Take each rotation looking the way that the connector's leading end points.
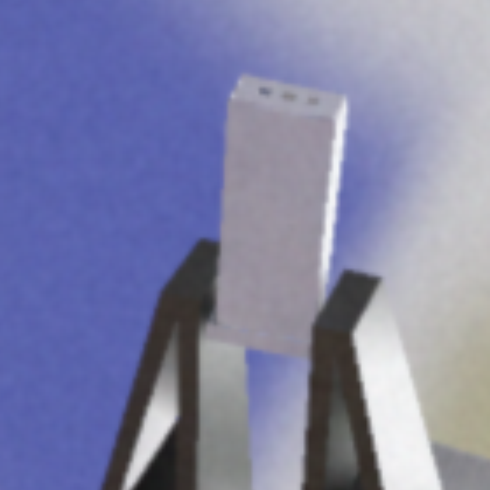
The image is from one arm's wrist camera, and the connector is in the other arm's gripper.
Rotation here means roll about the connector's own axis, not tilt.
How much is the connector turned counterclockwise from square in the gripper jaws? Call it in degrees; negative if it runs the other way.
-7
